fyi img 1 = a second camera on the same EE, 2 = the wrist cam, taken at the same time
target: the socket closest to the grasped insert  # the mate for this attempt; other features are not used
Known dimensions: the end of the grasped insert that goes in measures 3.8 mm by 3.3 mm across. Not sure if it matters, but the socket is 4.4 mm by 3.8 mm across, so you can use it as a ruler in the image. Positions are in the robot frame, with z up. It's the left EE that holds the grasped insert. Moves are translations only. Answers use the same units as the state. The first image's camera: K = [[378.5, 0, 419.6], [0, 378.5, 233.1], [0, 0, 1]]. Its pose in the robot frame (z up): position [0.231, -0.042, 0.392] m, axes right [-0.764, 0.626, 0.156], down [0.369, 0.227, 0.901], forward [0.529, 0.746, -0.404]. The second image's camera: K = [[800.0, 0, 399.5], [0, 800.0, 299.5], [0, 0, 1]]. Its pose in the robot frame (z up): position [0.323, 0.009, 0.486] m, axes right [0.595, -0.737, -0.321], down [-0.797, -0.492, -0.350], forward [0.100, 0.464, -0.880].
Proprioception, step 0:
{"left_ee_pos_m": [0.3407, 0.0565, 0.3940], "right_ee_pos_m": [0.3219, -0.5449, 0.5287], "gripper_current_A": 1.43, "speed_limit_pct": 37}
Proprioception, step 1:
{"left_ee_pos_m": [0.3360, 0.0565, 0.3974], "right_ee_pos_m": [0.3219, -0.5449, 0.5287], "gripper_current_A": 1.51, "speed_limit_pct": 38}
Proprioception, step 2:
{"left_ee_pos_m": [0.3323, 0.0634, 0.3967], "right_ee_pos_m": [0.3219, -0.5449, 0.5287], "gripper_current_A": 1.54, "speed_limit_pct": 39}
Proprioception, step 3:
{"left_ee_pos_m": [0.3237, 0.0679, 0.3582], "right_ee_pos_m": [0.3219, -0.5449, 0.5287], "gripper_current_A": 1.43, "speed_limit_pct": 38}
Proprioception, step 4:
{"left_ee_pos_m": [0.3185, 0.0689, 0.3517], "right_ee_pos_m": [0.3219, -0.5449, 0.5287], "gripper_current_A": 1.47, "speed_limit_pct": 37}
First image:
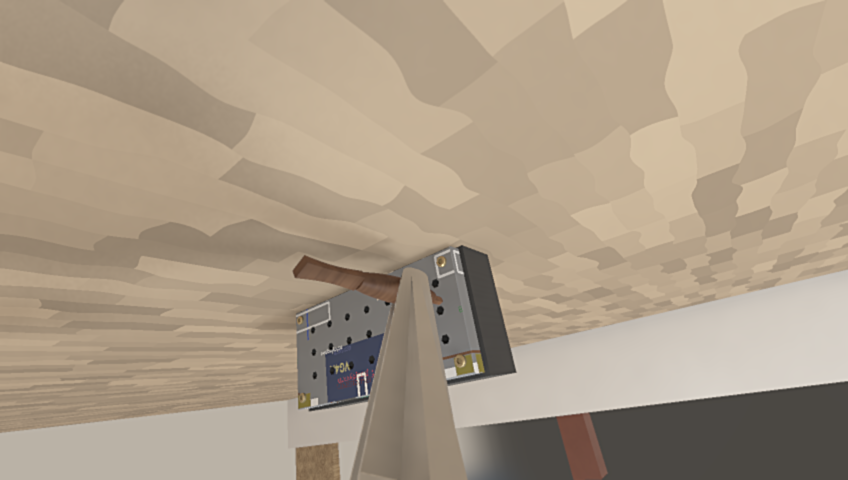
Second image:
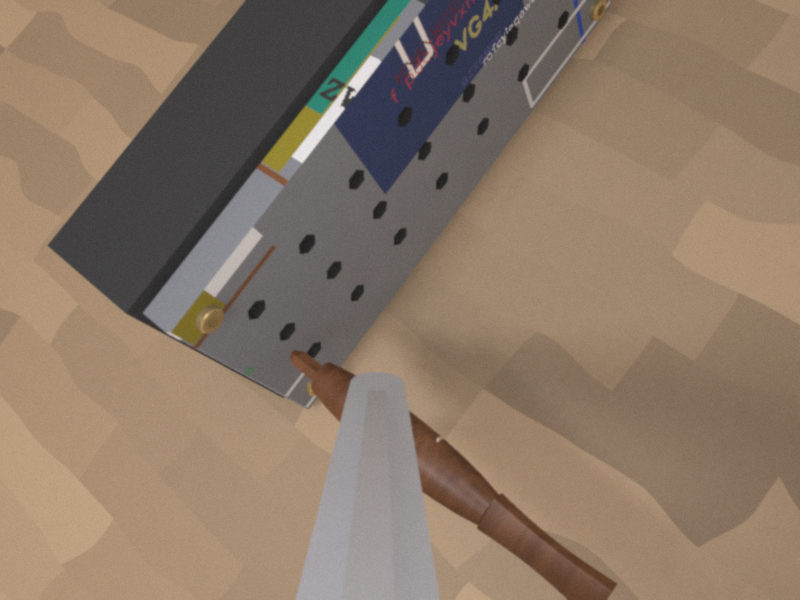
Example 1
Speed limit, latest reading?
37%
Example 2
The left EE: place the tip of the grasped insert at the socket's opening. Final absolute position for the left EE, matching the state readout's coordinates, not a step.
[0.3212, 0.0708, 0.3548]
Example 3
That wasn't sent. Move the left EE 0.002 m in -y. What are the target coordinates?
[0.3185, 0.0669, 0.3517]
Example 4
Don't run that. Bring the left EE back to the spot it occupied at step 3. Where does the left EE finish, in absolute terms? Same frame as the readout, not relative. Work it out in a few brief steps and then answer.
Now at [0.3185, 0.0689, 0.3517]
Move by [0.0052, -0.0010, 0.0065]
x: 0.3185 + 0.0052 = 0.3237
y: 0.0689 - 0.0010 = 0.0679
z: 0.3517 + 0.0065 = 0.3582
Answer: [0.3237, 0.0679, 0.3582]
